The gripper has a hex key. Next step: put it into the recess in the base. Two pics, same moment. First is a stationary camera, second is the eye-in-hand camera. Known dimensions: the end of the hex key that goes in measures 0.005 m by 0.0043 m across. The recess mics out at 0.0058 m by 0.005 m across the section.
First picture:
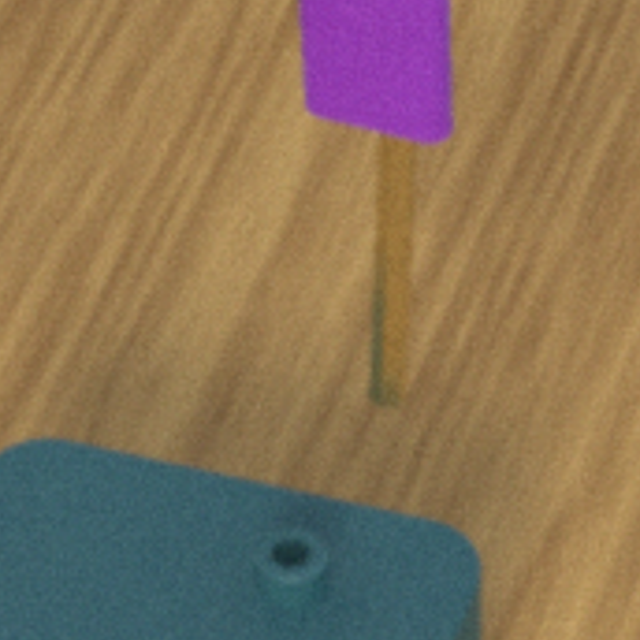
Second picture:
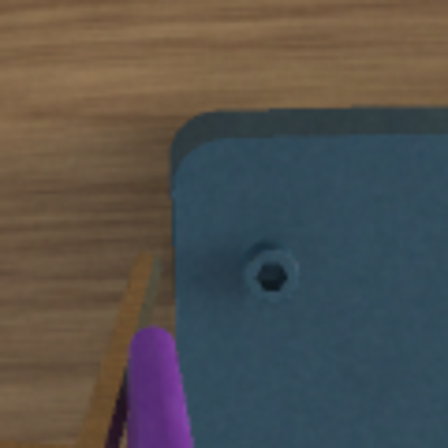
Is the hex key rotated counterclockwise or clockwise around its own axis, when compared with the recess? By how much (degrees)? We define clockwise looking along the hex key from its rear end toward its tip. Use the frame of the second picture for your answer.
Unclear from this view: somewhere between 23° clockwise and 8° counterclockwise. A closer look or another angle would help.

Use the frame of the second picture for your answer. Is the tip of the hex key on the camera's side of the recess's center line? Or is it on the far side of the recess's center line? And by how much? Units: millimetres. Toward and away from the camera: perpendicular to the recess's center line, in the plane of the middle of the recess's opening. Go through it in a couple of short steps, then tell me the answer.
The second picture: tip at (147, 265), recess at (271, 277)
The first picture: tip at (387, 399), recess at (291, 552)
Let g be the gap along the axis, d the offset away from the second picture's camera, and s the offset to the right in the second picture
s ≈ -20.2 mm
In the second picture it looks -7.9 mm out along the axis: 0.35 g + 0.93 d + 0.13 s = -7.9
In the first picture it looks 20.0 mm out along the axis: 0.69 g + 0.15 d - 0.7 s = 20.0
Solving: g = 10.6 mm, d = -9.7 mm
=> 9.7 mm to the camera's side

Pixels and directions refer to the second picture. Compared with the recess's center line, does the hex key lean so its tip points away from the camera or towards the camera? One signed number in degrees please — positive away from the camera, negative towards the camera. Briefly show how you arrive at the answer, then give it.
Tip at (147, 265)
50 mm back along its center line: (112, 392)
If it were straight, that would be at (149, 397)
The difference has a component of 10.5 px towards the camera
At about 7.38 px/mm, that's 10.5 / 7.38 = 1.4 mm
Its rear end leans asin(1.4 / 50) = 2° that way, so its tip points away from the camera
=> +2

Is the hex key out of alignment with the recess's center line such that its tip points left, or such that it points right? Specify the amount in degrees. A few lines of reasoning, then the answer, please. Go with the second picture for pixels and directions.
Tip at (147, 265)
50 mm back along its center line: (112, 392)
If it were straight, that would be at (149, 397)
The difference has a component of 35.5 px left
At about 8.1 px/mm, that's 35.5 / 8.1 = 4.4 mm
Its rear end leans asin(4.4 / 50) = 5° that way, so its tip points right
=> 5° right
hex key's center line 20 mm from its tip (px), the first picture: (392, 281)
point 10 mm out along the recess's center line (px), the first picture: (289, 499)
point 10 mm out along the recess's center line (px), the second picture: (278, 297)
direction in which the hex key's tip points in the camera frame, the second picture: [0.13, -0.40, 0.91]
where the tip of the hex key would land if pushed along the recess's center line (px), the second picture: (147, 245)
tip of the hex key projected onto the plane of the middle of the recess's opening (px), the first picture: (388, 454)

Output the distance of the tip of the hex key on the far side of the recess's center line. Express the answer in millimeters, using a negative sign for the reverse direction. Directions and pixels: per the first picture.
+18.0

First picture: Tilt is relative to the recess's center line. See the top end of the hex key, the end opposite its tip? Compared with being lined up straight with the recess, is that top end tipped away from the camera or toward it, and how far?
Away from the camera, 5 degrees.

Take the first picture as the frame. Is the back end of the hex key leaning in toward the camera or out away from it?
away
